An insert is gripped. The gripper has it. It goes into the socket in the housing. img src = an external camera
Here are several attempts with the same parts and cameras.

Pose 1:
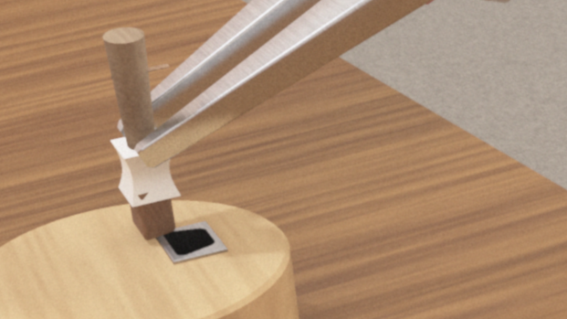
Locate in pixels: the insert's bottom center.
(155, 227)
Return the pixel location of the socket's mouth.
(190, 240)
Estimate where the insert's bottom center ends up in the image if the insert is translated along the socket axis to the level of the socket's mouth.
(155, 228)
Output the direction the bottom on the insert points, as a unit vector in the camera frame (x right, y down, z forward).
[0.11, 0.92, 0.37]

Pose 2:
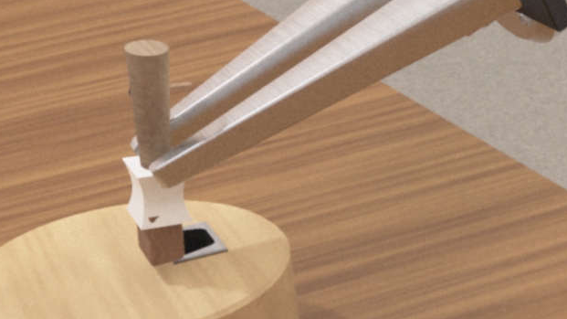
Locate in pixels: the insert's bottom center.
(162, 253)
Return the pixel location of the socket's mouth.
(190, 240)
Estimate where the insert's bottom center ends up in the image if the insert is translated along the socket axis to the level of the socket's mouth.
(164, 264)
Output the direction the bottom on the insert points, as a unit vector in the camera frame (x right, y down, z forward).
[0.03, 0.94, 0.34]

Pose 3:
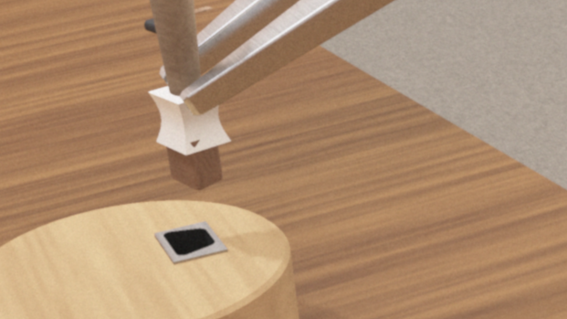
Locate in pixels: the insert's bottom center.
(199, 179)
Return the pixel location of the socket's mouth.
(190, 240)
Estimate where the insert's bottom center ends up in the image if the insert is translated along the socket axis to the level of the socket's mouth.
(207, 235)
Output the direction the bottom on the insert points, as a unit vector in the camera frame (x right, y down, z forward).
[0.11, 0.93, 0.34]

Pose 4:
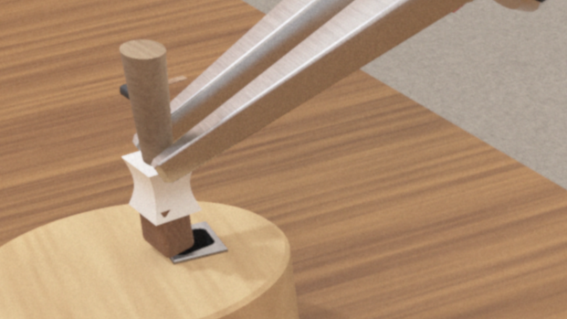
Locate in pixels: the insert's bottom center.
(170, 243)
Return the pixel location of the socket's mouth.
(190, 240)
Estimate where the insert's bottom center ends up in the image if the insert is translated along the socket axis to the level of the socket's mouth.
(171, 247)
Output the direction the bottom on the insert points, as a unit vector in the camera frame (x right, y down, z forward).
[0.08, 0.90, 0.42]

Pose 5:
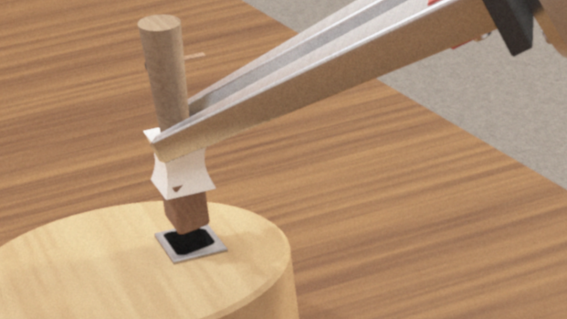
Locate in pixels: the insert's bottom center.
(188, 221)
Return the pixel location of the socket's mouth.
(190, 240)
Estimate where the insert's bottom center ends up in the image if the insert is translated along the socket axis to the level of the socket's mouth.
(191, 240)
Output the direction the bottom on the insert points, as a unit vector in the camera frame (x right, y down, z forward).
[0.10, 0.92, 0.37]
